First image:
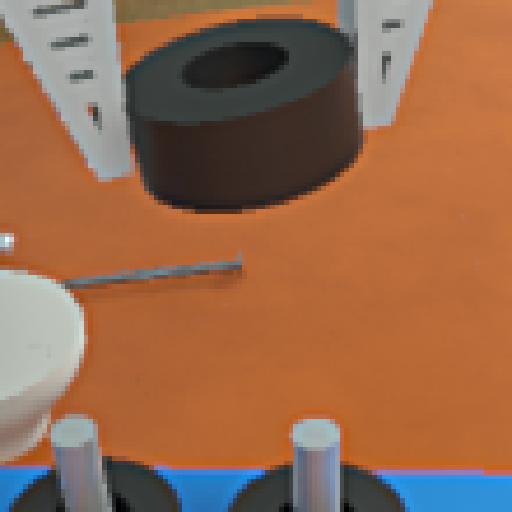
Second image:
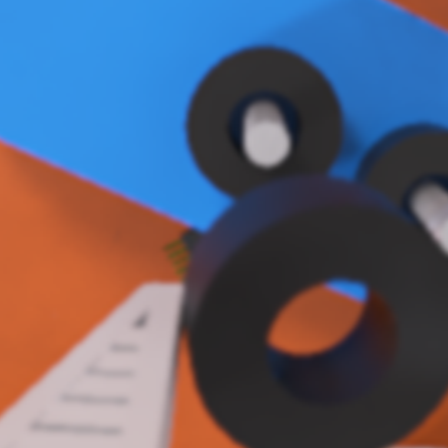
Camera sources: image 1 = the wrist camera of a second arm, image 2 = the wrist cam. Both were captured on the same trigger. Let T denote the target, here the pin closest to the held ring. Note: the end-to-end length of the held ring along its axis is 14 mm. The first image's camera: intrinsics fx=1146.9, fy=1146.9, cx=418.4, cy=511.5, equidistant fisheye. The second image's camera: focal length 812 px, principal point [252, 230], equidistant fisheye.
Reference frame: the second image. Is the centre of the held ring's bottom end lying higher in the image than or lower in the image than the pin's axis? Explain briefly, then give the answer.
Leading end at [307, 299], pin at [267, 143]
Gap along the axis ≈ 43.8 mm
Pushed straight on, it lands at [290, 213]
Its miss has a component of 70.2 px down in the image
Scale that way ≈ 5.67 px/mm
Offset = 70.2 / 5.67 = 12.4 mm
Final answer: lower
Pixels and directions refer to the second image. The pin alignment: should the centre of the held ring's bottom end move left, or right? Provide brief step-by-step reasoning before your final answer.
Leading end at [307, 299], pin at [267, 143]
Gap along the axis ≈ 43.8 mm
Pushed straight on, it lands at [290, 213]
Its miss has a component of 23.8 px right
Scale that way ≈ 5.74 px/mm
Offset = 23.8 / 5.74 = 4.1 mm
Final answer: left
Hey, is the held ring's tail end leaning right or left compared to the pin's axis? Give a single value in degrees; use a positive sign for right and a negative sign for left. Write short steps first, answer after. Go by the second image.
Leading end at [307, 299]
10 mm back along its center line: [326, 331]
If it were straight, that would be at [314, 329]
The difference has a component of 12.6 px right
At about 8.82 px/mm, that's 12.6 / 8.82 = 1.4 mm
Its tail end leans asin(1.4 / 10) = 8° that way, so its leading end points left
Final answer: 8
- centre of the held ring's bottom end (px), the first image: [252, 153]
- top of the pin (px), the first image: [315, 433]
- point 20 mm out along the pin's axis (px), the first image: [314, 330]
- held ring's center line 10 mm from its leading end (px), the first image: [239, 90]
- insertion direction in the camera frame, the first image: [-0.05, 0.69, 0.72]
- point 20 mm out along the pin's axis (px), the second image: [270, 164]
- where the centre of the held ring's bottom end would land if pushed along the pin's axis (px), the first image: [262, 393]
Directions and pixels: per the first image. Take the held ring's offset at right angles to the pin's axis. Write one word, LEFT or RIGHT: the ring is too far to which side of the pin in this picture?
LEFT
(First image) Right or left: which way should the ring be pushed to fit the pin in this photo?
It should be pushed to the right.
